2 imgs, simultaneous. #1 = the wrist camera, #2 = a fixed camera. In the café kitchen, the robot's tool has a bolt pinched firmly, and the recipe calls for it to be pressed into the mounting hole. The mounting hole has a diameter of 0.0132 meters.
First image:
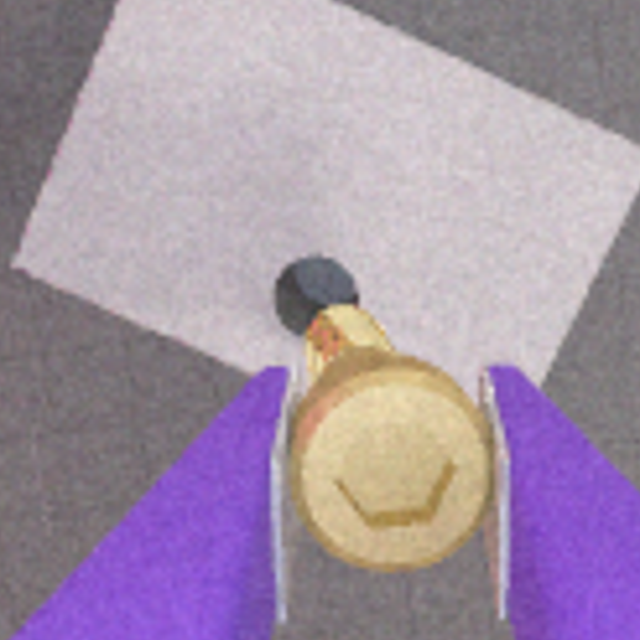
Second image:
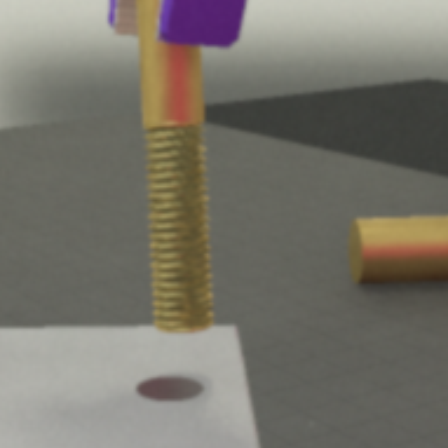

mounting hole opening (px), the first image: [315, 298]
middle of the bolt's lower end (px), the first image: [344, 343]
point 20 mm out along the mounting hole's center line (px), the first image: [308, 314]
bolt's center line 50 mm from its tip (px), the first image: [370, 411]
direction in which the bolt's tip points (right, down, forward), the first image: [-0.08, -0.20, 0.98]
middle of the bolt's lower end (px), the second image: [184, 326]
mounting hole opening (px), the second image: [169, 388]
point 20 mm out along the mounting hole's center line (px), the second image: [168, 290]
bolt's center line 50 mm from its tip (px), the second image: [171, 69]
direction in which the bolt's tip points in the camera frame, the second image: [0.06, 0.98, 0.20]
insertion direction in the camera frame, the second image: [0.03, 0.96, 0.28]
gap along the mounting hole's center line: 10.4 mm
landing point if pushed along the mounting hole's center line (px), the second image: [184, 375]
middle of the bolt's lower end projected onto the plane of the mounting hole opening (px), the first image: [346, 333]
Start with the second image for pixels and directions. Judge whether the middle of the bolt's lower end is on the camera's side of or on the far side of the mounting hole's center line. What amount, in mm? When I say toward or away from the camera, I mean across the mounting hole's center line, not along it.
far side, 6.6 mm
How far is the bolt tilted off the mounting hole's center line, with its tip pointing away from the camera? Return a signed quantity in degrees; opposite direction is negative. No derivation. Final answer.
-5
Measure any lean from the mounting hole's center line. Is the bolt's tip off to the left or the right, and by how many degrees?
The right, 2°
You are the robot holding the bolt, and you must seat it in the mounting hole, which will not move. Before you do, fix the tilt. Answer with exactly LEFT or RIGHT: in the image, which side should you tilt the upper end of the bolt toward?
RIGHT
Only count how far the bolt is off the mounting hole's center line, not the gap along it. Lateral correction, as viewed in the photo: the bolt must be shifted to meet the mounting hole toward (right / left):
Left
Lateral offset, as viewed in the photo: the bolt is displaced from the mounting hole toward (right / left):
Right
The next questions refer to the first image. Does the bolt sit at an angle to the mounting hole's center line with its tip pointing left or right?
left
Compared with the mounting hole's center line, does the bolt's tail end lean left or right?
right
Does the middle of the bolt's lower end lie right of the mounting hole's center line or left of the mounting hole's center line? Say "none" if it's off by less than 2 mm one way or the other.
right
